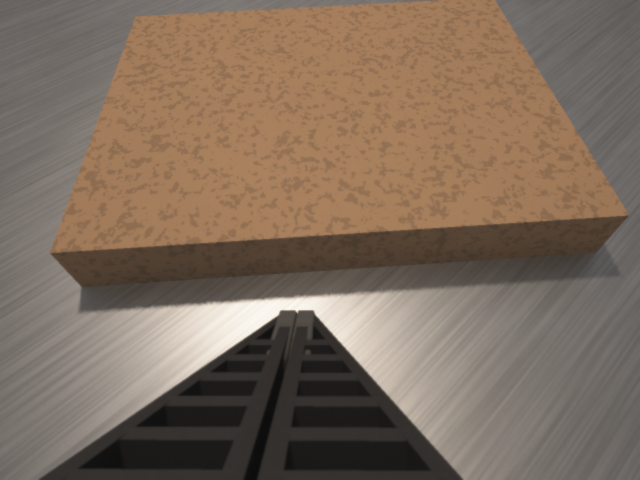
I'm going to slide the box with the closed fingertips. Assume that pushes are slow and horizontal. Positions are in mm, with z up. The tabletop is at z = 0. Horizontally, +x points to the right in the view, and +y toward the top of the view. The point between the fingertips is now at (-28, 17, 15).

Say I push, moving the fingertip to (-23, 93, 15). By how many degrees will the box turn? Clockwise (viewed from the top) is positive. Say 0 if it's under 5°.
0

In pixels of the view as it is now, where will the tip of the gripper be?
(315, 162)

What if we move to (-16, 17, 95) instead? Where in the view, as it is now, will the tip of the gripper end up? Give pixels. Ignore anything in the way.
(336, 136)

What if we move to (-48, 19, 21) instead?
(230, 320)

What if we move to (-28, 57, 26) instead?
(299, 212)

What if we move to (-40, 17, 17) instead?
(257, 332)
